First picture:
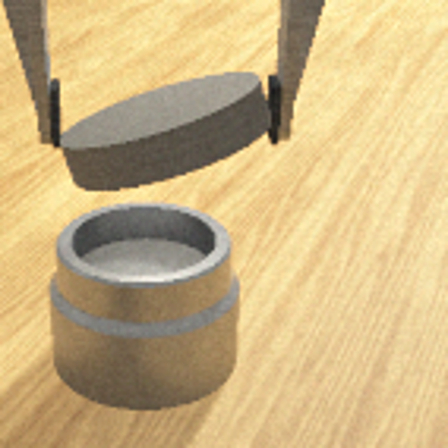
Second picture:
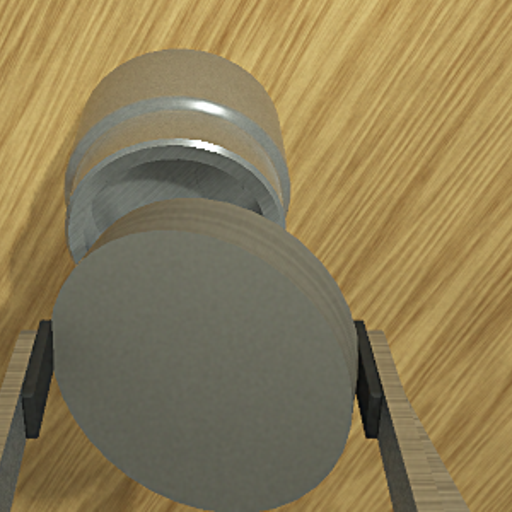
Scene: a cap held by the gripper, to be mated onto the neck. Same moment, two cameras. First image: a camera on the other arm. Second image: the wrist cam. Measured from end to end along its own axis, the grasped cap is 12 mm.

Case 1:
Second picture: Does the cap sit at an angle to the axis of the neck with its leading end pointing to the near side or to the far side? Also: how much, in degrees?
far side, 8 degrees

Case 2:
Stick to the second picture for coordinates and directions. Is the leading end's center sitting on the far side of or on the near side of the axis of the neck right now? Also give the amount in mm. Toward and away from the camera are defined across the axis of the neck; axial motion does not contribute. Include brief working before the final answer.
The second picture: leading end at (210, 332), neck at (175, 236)
The first picture: leading end at (171, 149), neck at (143, 238)
Let g be the gap along the axis, d the offset away from the second picture's camera, and s the offset to the right in the second picture
s ≈ 7.5 mm
In the second picture it looks 16.3 mm out along the axis: 0.64 g + 0.77 d - 0.03 s = 16.3
In the first picture it looks 23.2 mm out along the axis: 0.88 g - 0.48 d = 23.2
Solving: g = 26.2 mm, d = -0.3 mm
=> near side, 0.3 mm

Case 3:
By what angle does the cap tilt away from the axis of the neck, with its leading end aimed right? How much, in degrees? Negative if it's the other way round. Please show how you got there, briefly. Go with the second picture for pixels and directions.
Leading end at (210, 332)
10 mm back along its center line: (194, 369)
If it were straight, that would be at (211, 378)
The difference has a component of 17.1 px left
At about 5.83 px/mm, that's 17.1 / 5.83 = 2.9 mm
Its back end leans asin(2.9 / 10) = 17° that way, so its leading end points right
=> 17

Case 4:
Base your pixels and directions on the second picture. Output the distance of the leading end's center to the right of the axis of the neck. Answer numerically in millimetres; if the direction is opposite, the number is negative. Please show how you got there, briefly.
Leading end at (210, 332), neck at (175, 236)
Gap along the axis ≈ 26.2 mm
Pushed straight on, it lands at (209, 236)
Its miss has a component of 34.3 px right
Scale that way ≈ 4.61 px/mm
Offset = 34.3 / 4.61 = 7.4 mm
=> 7.4
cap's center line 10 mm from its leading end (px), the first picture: (159, 113)
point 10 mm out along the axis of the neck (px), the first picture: (143, 206)
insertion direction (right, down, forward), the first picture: [0.01, 0.88, 0.48]
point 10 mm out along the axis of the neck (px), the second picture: (173, 269)
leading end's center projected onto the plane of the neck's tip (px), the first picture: (171, 238)
